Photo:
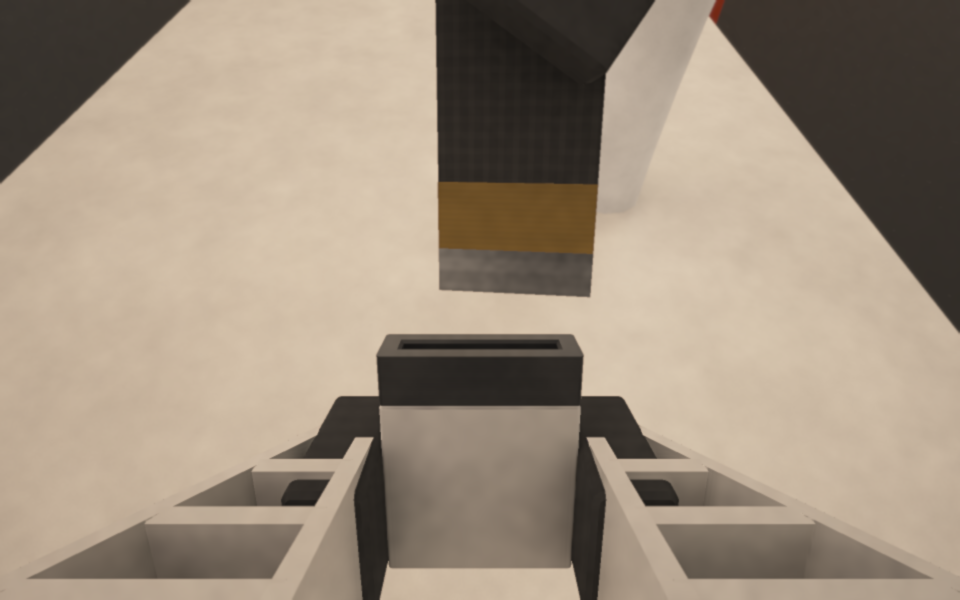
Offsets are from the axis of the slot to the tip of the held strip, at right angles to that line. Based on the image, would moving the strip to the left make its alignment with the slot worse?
No
